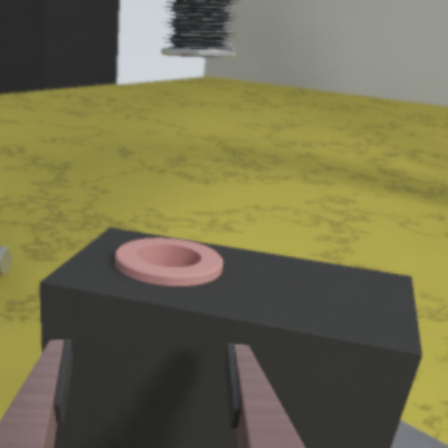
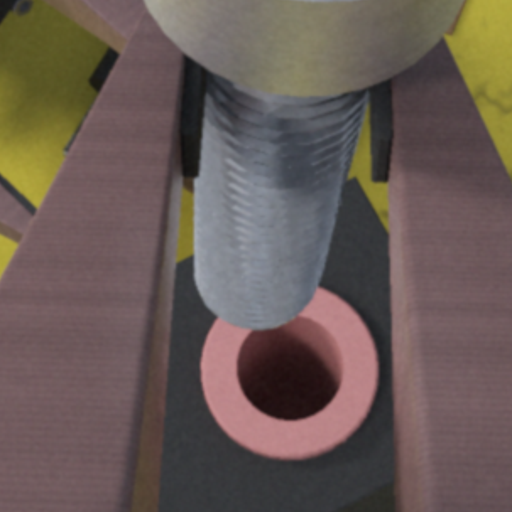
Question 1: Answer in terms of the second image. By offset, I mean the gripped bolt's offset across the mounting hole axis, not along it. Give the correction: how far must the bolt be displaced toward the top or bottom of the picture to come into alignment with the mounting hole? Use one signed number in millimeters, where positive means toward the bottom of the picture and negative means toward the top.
+1.9 mm

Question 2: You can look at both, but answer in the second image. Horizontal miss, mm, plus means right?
-4.7 mm

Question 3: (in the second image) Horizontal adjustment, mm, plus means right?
4.7 mm

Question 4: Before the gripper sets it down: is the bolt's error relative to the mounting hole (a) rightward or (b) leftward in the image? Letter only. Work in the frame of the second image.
b

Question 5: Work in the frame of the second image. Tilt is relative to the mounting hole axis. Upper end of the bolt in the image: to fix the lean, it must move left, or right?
left

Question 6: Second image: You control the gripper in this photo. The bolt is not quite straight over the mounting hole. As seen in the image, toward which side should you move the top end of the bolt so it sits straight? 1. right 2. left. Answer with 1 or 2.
2

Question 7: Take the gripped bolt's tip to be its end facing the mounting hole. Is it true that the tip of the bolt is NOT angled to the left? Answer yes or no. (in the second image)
no
